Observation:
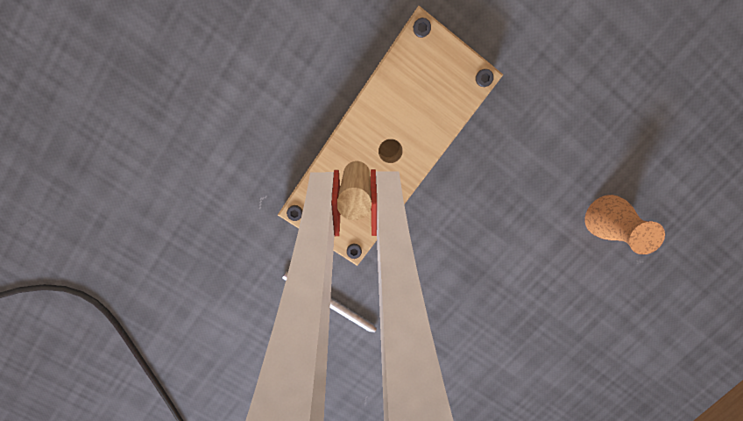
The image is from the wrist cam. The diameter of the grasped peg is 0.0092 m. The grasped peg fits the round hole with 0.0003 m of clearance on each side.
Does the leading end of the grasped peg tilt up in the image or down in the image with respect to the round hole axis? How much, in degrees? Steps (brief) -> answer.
Leading end at (356, 174)
30 mm back along its center line: (354, 202)
If it were straight, that would be at (355, 198)
The difference has a component of 3.8 px down in the image
At about 3.56 px/mm, that's 3.8 / 3.56 = 1.1 mm
Its rear end leans asin(1.1 / 30) = 2° that way, so its leading end points up in the image
Final answer: 2° up
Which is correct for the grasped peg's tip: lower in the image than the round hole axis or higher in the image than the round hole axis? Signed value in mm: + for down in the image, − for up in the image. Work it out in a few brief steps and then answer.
Leading end at (356, 174), round hole at (390, 151)
Gap along the axis ≈ 27.6 mm
Pushed straight in, it lands at (357, 159)
Its miss has a component of 8.2 px down in the image
Scale that way ≈ 2.46 px/mm
Offset = 8.2 / 2.46 = 3.3 mm
Final answer: 3.3
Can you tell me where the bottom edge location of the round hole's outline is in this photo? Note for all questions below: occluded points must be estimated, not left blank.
(390, 163)
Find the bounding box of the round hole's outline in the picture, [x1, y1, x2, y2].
[378, 138, 402, 163]
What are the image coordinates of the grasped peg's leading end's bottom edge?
(356, 187)
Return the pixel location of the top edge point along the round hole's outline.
(390, 138)
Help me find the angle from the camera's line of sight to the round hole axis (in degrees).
10
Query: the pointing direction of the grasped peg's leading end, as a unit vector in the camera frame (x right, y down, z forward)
[-0.01, -0.34, 0.94]
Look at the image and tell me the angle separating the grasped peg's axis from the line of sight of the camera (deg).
15
